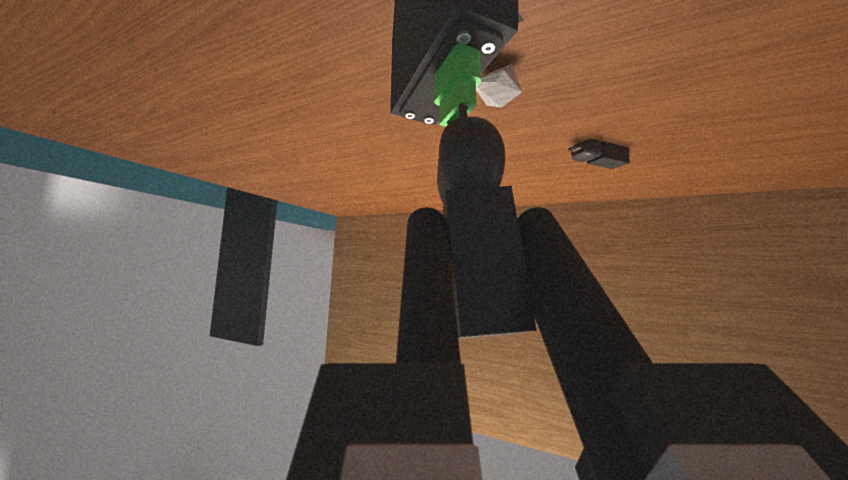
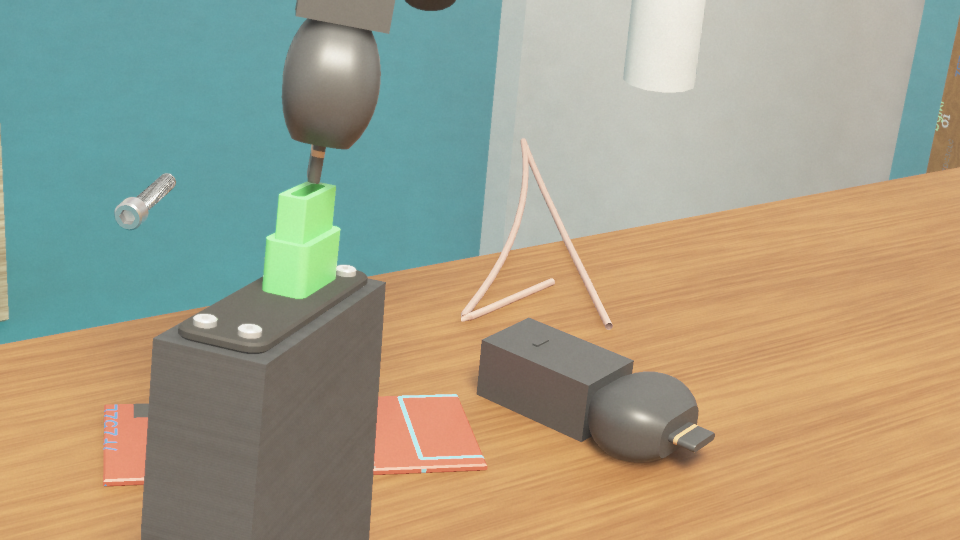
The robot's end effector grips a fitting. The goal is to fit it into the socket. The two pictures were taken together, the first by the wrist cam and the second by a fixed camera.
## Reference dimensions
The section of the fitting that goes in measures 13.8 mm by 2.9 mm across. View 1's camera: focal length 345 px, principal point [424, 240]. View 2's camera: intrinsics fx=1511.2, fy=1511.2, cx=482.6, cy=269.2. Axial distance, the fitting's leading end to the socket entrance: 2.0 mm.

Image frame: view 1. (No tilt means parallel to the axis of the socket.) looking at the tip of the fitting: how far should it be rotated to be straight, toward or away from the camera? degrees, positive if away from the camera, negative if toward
-3.8°
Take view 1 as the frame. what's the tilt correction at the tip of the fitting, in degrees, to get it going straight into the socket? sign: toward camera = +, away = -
+3.8°
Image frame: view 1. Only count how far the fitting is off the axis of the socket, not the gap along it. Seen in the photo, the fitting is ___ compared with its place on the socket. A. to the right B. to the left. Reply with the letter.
A
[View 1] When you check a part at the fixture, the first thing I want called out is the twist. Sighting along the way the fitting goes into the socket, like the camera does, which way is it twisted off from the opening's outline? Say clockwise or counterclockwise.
counterclockwise
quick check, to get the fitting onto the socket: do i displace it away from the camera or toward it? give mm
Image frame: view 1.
away from the camera, 3.4 mm
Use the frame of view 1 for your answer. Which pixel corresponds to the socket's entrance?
[457, 115]
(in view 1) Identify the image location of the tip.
[460, 114]
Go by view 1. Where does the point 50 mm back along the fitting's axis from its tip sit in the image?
[477, 236]
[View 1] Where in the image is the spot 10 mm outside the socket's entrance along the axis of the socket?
[457, 138]
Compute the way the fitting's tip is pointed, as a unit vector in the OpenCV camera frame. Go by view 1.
[-0.08, -0.95, 0.30]
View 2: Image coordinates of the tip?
[313, 178]
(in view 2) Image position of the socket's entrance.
[308, 190]
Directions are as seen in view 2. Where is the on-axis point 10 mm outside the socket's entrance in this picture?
[311, 149]
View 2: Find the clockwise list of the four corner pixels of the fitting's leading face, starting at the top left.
[306, 173], [318, 175], [319, 184], [307, 182]
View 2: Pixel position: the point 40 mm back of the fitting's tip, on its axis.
[342, 12]
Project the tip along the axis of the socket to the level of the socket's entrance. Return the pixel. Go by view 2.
[312, 186]
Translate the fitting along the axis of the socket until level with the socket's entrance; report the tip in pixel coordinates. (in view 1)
[460, 110]
